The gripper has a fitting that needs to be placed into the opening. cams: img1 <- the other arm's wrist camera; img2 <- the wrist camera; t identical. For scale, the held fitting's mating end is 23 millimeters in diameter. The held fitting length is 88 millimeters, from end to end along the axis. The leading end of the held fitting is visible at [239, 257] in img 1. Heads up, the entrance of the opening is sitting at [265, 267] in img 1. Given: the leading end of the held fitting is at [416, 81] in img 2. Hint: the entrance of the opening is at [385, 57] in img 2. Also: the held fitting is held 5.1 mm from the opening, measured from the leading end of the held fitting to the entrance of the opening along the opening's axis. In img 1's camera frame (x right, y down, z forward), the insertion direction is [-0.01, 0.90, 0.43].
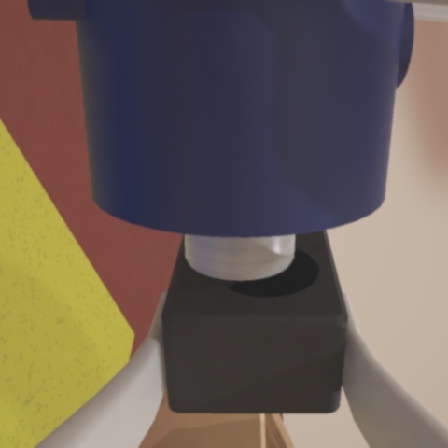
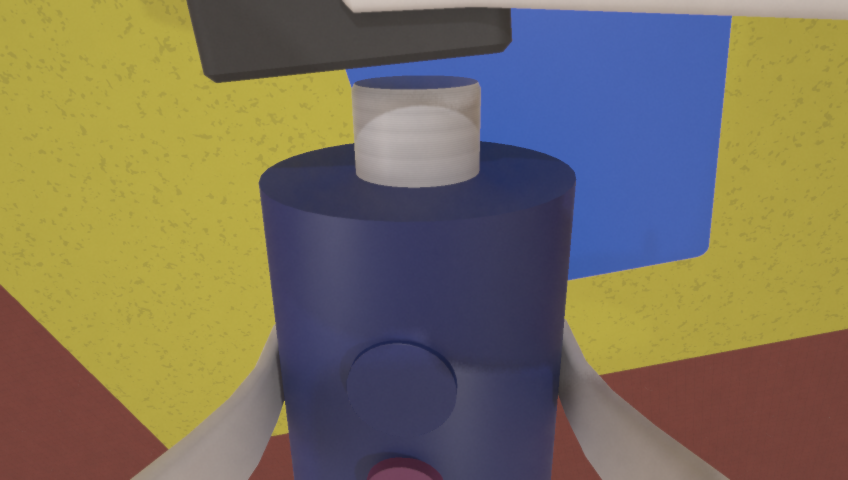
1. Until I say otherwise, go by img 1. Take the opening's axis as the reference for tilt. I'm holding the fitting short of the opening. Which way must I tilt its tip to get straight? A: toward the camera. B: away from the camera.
B
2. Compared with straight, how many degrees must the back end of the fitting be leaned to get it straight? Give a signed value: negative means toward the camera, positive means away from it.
-5°
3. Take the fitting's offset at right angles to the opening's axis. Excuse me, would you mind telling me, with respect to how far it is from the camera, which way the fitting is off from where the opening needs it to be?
Too near the camera
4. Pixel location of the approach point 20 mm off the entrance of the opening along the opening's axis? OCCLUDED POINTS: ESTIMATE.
[267, 184]
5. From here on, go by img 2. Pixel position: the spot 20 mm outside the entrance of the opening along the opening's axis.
[399, 173]
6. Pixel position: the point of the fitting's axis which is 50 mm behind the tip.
[420, 328]
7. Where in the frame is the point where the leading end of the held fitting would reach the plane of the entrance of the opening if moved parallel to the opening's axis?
[412, 52]
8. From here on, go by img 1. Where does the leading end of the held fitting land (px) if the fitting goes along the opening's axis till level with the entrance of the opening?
[240, 277]
